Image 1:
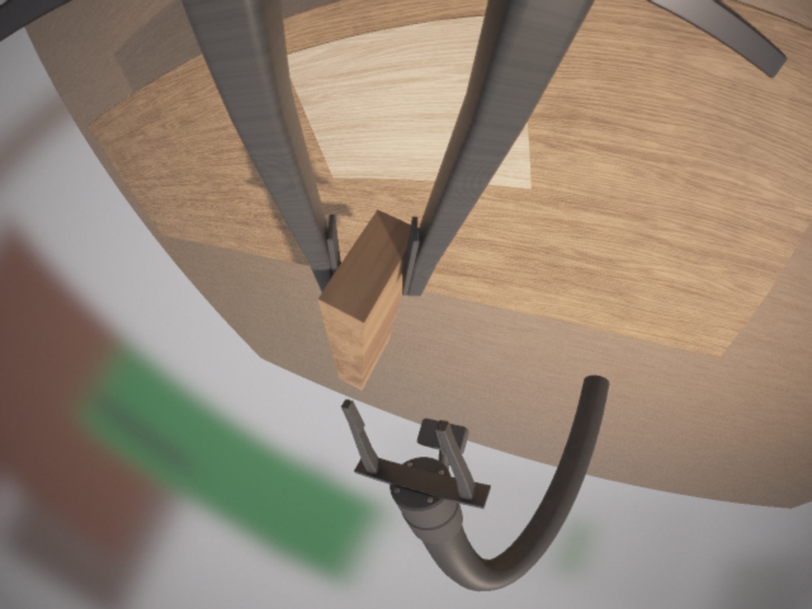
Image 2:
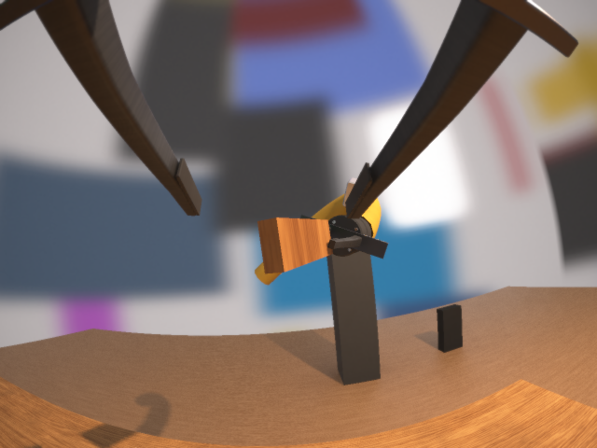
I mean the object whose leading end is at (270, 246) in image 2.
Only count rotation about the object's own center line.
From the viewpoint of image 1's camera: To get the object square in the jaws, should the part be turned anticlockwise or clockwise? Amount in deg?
27° anticlockwise
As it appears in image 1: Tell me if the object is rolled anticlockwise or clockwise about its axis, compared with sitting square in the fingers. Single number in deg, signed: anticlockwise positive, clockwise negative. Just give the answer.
-27
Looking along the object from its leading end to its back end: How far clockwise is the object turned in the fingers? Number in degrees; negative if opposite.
-27
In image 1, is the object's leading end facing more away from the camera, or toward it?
away
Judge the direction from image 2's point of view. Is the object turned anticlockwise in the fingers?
yes
